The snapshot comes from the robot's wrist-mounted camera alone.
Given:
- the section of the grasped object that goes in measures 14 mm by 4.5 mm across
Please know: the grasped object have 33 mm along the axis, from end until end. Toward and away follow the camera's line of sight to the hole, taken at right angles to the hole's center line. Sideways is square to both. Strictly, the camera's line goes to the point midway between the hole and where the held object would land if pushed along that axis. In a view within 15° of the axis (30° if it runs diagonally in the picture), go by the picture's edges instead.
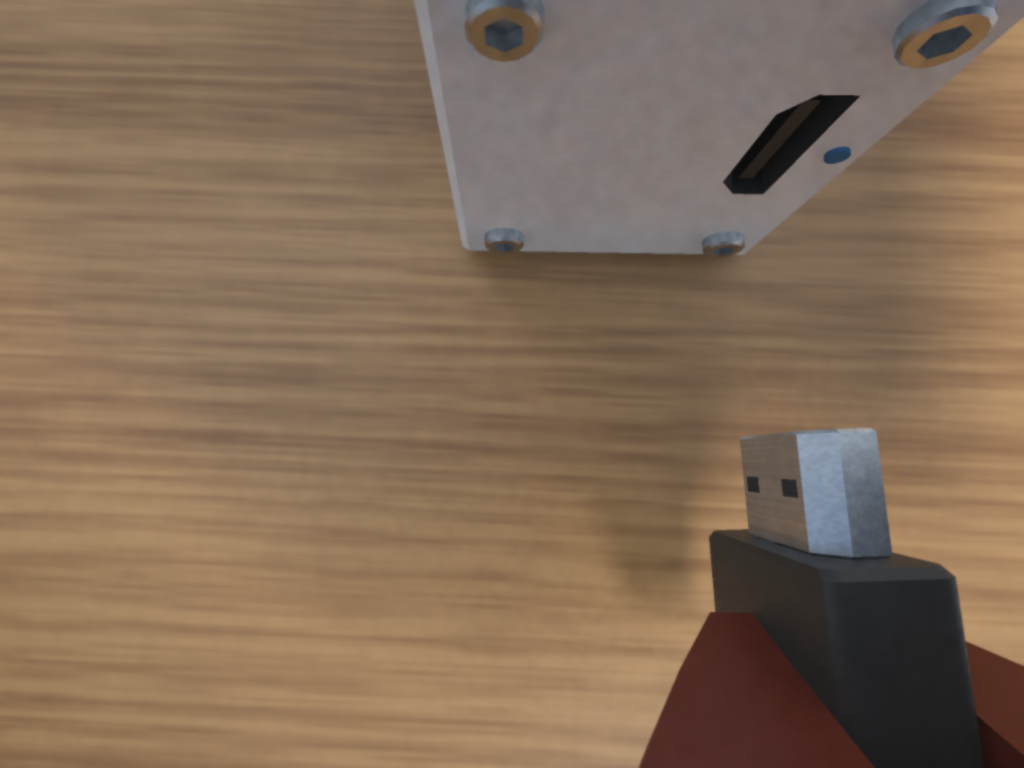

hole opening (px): (775,152)
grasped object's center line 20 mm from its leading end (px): (819,689)
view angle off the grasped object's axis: 88°
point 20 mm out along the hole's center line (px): (789,381)
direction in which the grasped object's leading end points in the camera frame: [-0.03, -0.99, 0.14]
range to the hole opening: 5.5 cm
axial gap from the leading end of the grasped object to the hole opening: 24.1 mm
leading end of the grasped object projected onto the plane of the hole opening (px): (775,166)
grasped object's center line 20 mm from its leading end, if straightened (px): (807,688)

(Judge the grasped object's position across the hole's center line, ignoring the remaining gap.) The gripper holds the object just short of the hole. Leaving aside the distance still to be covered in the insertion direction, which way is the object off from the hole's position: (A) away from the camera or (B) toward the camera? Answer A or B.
A

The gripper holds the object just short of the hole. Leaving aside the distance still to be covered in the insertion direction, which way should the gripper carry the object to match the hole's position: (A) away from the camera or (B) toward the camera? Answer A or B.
B

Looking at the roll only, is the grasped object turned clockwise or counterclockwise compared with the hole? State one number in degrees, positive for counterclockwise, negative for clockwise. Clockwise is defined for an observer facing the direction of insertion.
1

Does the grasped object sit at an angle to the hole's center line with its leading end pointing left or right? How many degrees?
left, 2°

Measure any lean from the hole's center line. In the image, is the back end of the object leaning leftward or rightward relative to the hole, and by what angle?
Rightward, 2°
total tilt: 3°
